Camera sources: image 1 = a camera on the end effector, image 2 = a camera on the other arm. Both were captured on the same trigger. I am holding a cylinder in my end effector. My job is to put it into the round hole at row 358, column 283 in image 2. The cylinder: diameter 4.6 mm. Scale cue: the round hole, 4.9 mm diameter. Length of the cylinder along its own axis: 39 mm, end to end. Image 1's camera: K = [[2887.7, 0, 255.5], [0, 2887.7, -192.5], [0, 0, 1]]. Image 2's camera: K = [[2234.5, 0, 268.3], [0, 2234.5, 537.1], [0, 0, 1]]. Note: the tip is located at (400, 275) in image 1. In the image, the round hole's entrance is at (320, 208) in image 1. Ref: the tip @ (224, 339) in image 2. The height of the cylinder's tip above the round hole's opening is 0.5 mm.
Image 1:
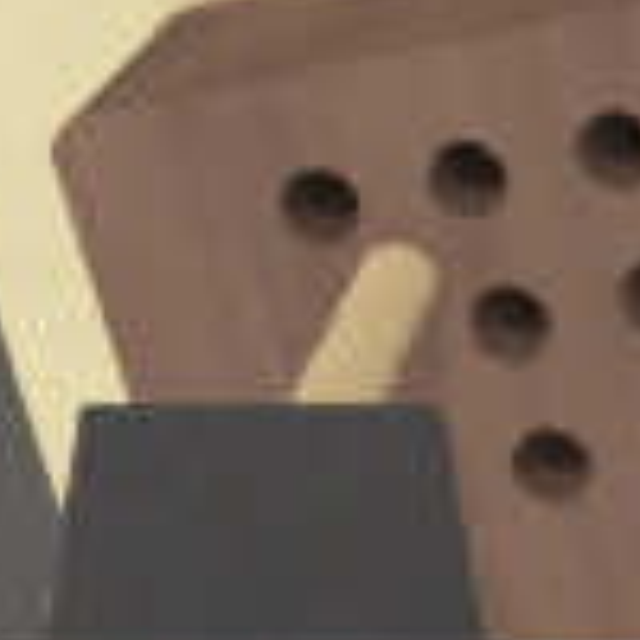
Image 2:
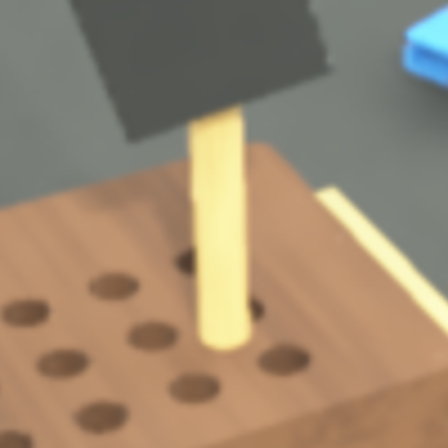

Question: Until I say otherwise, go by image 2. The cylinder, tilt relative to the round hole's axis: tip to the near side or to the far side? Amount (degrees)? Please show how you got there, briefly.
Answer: If it were straight, the cylinder would be seen about 54° from end-on
It's seen about 59° from end-on
Its rear end leans 59 - 54 = 5° to the far side, so its tip points to the near side
Final answer: 5 deg to the near side
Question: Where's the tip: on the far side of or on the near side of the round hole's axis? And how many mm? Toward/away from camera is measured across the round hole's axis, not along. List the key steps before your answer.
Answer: Image 2: tip at (224, 339), round hole at (283, 358)
Image 1: tip at (400, 275), round hole at (320, 208)
Let g be the gap along the axis, d the offset away from image 2's camera, and s the offset to the right in image 2
s ≈ -5.5 mm
In image 2 it looks 2.0 mm out along the axis: 0.8 g + 0.59 d + 0.01 s = 2.0
In image 1 it looks 0.5 mm out along the axis: 0.45 g + 0.82 d + 0.35 s = 0.5
Solving: g = 0.7 mm, d = 2.6 mm
Final answer: 2.6 mm to the far side
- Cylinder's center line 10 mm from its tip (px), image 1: (358, 358)
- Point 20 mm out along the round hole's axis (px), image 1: (225, 347)
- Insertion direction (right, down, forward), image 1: [0.28, -0.24, 0.93]
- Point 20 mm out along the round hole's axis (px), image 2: (279, 177)
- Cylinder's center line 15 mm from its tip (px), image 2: (218, 197)
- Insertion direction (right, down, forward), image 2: [0.02, 0.75, 0.66]
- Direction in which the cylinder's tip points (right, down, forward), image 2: [0.02, 0.81, 0.59]
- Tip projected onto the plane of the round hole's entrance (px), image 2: (224, 343)
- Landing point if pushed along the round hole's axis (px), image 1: (401, 271)
